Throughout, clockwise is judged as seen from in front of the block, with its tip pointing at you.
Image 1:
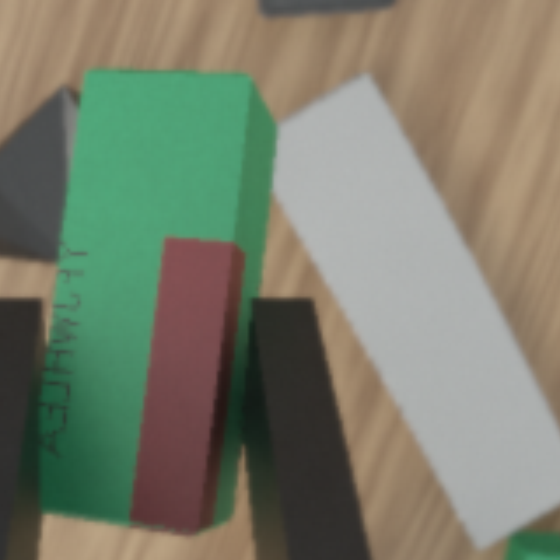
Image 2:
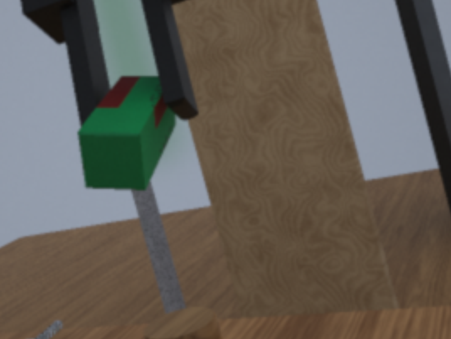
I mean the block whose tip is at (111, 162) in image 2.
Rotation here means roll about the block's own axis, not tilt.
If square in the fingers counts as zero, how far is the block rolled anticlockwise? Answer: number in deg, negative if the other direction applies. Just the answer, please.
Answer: -16
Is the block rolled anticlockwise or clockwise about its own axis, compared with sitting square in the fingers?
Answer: clockwise
